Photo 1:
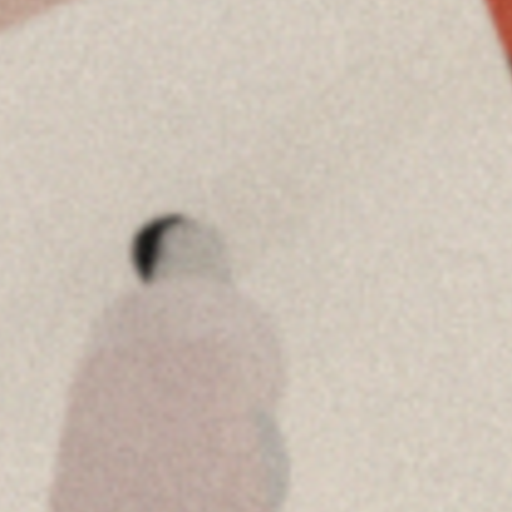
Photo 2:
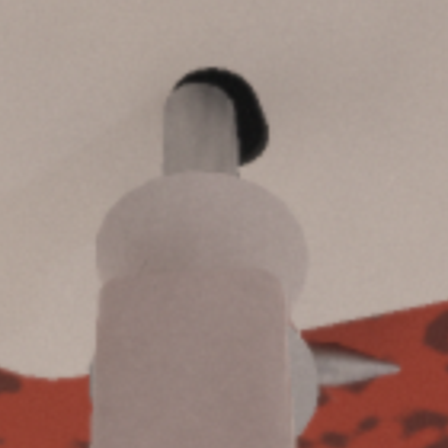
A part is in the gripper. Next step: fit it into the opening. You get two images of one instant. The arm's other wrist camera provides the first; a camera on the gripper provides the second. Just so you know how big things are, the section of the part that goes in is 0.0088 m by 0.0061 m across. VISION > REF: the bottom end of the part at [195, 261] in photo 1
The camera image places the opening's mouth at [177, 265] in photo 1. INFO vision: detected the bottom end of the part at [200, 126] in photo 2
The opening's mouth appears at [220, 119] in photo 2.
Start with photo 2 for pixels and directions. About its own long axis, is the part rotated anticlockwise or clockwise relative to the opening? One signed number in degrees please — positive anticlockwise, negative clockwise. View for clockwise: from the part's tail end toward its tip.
-14
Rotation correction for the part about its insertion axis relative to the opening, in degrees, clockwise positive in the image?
-14
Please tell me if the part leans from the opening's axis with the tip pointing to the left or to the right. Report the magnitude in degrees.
left, 3°
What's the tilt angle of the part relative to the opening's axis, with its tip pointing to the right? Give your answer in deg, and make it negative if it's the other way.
-3
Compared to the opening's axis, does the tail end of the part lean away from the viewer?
no
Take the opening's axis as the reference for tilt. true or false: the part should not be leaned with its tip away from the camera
true
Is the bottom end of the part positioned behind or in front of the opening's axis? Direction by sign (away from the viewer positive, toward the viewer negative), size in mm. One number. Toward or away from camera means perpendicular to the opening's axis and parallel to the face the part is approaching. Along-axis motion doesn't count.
0.6
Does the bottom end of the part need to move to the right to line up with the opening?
yes
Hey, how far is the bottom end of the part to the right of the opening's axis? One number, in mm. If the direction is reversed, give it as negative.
-1.6
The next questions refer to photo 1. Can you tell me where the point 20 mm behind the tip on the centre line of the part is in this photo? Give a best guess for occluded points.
[185, 384]
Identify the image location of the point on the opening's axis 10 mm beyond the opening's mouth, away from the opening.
[177, 317]
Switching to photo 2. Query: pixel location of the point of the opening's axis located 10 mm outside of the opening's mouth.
[215, 198]
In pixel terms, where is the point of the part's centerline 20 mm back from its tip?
[203, 283]
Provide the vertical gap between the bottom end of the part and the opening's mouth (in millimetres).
0.4 mm
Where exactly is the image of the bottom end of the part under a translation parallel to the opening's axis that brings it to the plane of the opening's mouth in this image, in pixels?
[200, 123]
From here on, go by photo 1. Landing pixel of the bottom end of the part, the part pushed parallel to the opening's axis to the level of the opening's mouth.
[195, 259]
